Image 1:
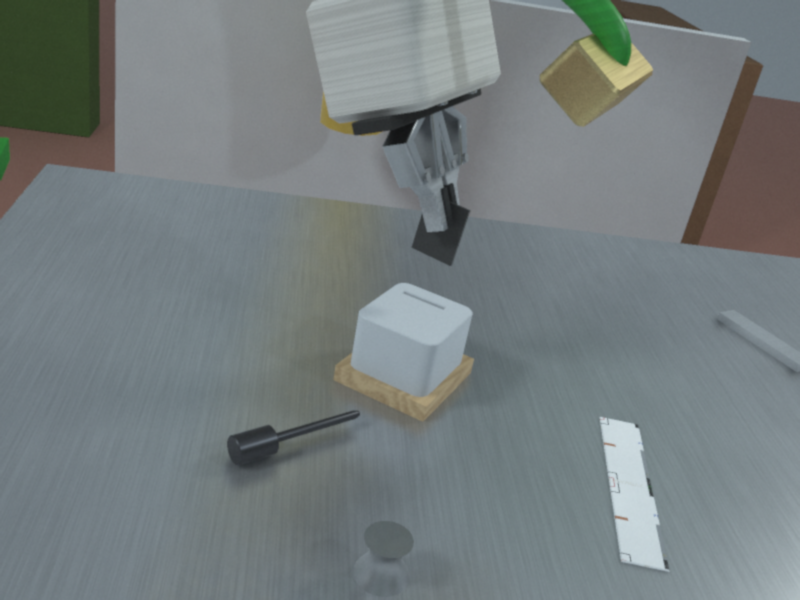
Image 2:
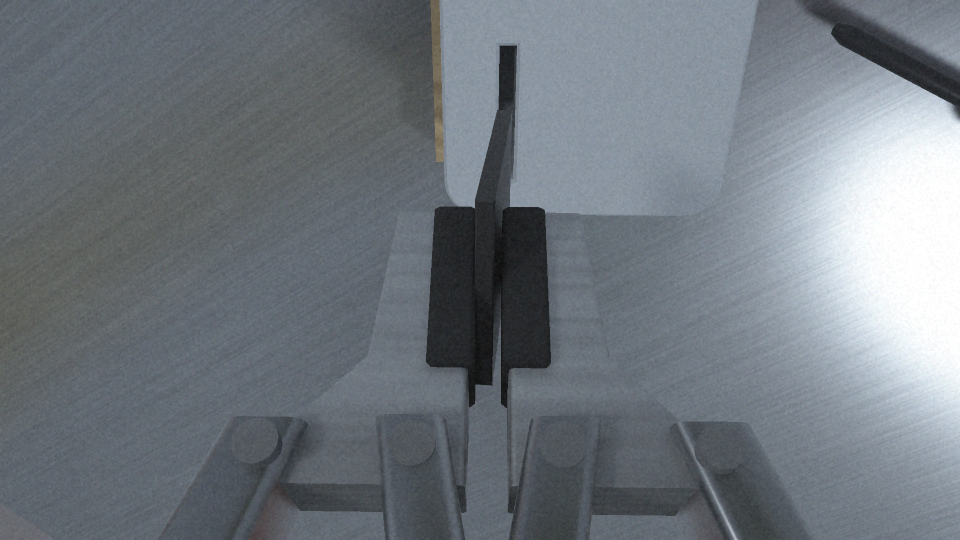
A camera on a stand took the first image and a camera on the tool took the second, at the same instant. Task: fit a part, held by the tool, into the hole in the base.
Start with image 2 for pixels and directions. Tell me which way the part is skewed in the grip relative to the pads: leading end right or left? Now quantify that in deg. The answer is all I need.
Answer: Right, 4°
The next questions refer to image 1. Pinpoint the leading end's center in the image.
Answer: (431, 256)
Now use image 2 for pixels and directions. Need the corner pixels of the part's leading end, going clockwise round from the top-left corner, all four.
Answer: (497, 109), (512, 109), (508, 260), (494, 260)
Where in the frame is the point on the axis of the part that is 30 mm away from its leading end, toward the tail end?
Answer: (485, 290)
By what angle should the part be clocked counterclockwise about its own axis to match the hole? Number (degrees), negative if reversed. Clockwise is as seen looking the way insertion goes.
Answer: 0
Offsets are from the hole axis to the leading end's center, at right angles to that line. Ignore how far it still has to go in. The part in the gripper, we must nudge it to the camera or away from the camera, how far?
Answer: To the camera, 0.8 mm.
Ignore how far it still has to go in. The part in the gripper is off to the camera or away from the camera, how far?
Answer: Away from the camera, 0.8 mm.
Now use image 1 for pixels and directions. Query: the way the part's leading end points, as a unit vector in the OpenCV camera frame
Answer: [-0.27, 0.86, 0.44]
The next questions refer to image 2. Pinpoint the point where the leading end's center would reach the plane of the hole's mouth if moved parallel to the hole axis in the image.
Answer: (501, 121)
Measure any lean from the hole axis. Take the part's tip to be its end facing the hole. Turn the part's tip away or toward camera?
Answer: toward
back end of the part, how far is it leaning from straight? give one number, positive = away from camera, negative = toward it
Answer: -5°
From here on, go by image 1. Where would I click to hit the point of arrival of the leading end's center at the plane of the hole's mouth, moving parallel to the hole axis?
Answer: (422, 298)
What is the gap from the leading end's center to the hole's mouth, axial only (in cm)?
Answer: 2.55 cm
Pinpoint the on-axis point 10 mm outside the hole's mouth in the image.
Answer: (426, 283)
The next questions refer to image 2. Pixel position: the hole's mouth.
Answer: (506, 117)
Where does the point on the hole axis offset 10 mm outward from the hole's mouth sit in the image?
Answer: (507, 140)
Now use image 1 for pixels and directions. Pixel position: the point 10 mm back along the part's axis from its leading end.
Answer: (436, 239)
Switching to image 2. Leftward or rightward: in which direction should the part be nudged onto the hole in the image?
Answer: Rightward
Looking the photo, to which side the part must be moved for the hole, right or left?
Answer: Right
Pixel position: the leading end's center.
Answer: (503, 188)
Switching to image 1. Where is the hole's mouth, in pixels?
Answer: (423, 299)
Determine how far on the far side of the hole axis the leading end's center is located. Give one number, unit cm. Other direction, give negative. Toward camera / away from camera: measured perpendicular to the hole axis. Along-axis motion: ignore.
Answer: +0.11
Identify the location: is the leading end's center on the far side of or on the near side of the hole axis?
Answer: Far side
